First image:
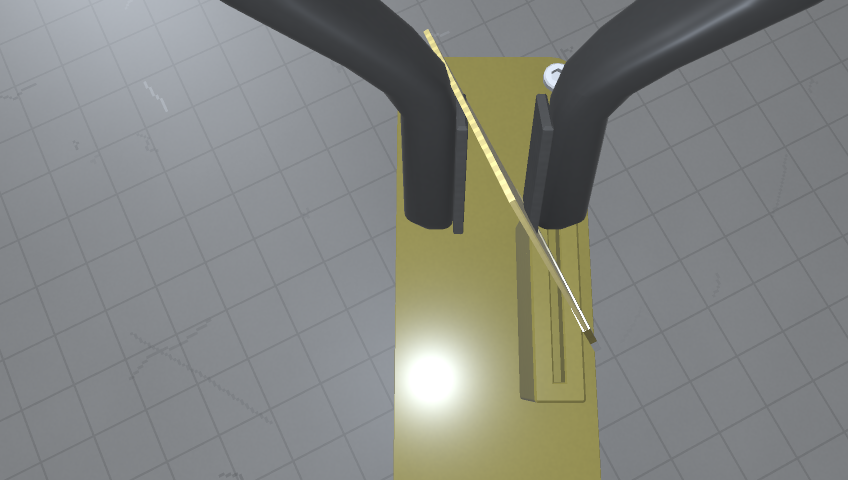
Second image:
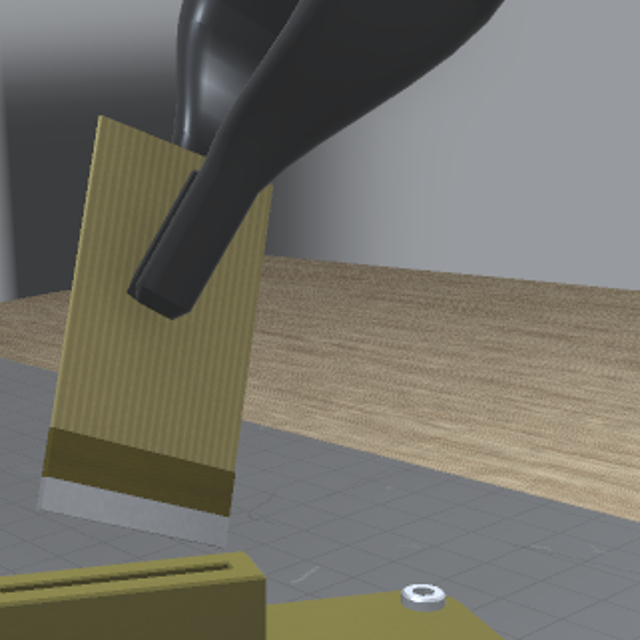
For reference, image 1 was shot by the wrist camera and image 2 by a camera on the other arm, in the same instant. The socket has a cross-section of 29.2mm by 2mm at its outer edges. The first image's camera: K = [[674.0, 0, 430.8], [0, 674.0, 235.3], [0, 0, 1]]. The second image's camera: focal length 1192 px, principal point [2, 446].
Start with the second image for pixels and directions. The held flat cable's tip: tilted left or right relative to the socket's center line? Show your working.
Tip at [134, 529]
30 mm back along its center line: [168, 298]
If it were straight, that would be at [125, 290]
The difference has a component of 45.9 px right
At about 8.22 px/mm, that's 45.9 / 8.22 = 5.6 mm
Its back end leans asin(5.6 / 30) = 11° that way, so its tip points left
=> left
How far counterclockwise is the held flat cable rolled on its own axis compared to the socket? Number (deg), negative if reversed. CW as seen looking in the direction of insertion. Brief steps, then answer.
Across its tip, its midline runs from [39, 509] to [221, 547]
Matched to the socket, that would run from [24, 510] to [243, 547]
So it's rolled about 23° counterclockwise
=> 23
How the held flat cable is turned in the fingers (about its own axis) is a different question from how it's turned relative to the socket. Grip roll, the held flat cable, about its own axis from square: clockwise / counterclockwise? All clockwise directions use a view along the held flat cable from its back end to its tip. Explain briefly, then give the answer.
Across its tip, its midline runs from [39, 509] to [221, 547]
Square in the fingers, that would run from [25, 510] to [241, 548]
So it's rolled about 19° counterclockwise
=> counterclockwise
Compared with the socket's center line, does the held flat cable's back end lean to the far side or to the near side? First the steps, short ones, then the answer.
If it were straight, the held flat cable would be seen about 69° from end-on
It's seen about 94° from end-on
Its back end leans 94 - 69 = 25° to the far side, so its tip points to the near side
=> far side
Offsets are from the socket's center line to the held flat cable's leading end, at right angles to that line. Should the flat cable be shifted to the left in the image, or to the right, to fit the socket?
It should be shifted to the left.
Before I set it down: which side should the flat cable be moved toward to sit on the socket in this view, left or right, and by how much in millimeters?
Left, 2.7 millimeters
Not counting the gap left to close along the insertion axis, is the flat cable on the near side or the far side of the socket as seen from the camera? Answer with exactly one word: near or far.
far
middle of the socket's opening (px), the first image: [556, 299]
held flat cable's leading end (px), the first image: [561, 279]
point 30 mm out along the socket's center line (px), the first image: [596, 273]
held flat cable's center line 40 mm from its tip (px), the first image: [490, 153]
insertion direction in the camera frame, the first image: [0.00, 0.21, 0.98]
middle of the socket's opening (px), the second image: [115, 577]
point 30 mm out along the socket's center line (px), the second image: [104, 343]
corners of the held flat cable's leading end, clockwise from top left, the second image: [37, 509], [41, 509], [224, 547], [219, 547]
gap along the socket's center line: 6.0 mm
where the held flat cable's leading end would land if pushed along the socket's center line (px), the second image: [136, 574]
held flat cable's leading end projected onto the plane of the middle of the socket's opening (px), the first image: [555, 284]
